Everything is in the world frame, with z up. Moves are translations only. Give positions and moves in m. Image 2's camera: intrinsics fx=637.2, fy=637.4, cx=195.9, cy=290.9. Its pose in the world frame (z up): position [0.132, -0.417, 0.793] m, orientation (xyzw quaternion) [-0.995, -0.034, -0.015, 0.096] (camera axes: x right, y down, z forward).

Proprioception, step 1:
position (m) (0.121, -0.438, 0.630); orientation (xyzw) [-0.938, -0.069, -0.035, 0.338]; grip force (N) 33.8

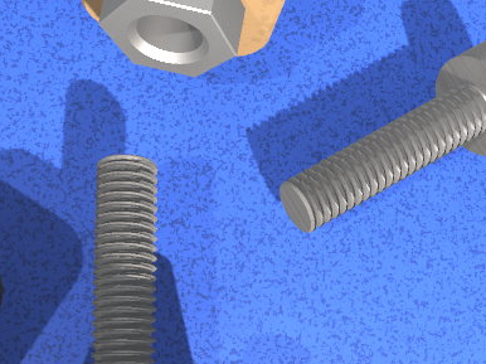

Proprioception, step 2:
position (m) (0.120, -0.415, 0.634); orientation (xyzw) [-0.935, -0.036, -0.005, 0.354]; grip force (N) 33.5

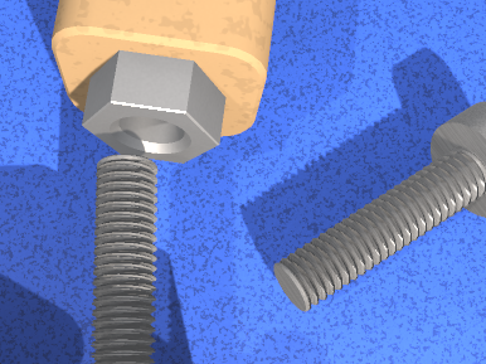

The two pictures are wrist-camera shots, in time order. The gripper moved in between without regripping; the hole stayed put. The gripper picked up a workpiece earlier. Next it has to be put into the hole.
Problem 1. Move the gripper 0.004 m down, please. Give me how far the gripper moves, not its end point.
(0.000, 0.000, -0.004)
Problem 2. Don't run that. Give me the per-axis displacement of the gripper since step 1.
(-0.001, 0.023, 0.004)
